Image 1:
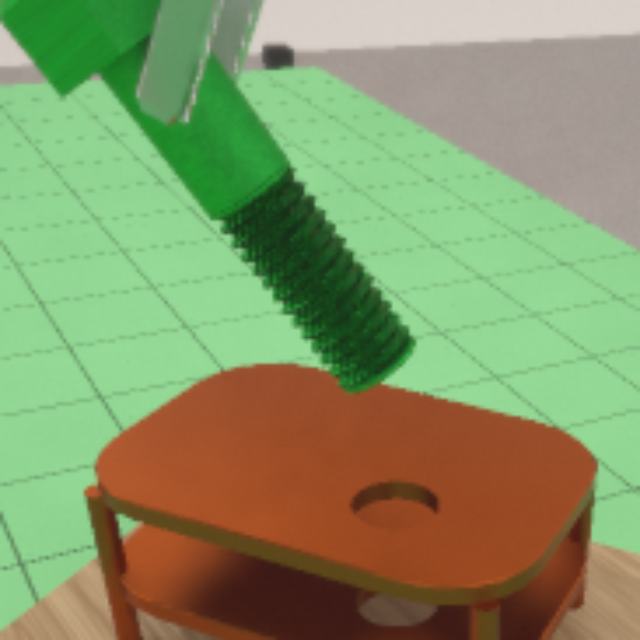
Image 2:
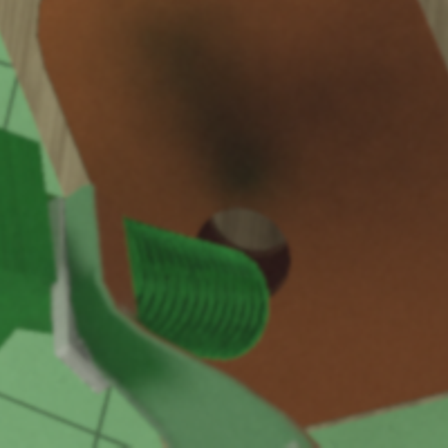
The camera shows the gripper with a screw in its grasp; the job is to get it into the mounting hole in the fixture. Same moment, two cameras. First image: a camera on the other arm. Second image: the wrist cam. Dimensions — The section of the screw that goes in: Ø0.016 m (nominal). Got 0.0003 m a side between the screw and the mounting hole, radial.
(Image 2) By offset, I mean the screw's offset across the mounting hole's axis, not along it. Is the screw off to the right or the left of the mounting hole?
It's off to the left.

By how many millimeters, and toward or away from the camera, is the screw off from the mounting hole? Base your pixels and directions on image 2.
2.4 mm toward the camera.

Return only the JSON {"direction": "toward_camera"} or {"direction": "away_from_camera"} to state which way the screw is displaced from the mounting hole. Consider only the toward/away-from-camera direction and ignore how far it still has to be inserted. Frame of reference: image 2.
{"direction": "toward_camera"}

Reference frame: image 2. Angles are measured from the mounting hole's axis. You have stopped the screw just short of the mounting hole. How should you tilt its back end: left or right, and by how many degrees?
Right, 28.3°

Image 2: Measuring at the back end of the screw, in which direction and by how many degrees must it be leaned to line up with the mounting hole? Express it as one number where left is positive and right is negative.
-28.3°

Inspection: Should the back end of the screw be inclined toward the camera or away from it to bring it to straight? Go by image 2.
The back end should be inclined 19.8° away from the camera.

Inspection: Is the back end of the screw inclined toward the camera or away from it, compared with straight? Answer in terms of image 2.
The back end is inclined 19.8° toward the camera.

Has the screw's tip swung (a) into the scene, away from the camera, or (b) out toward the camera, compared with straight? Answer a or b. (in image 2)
a
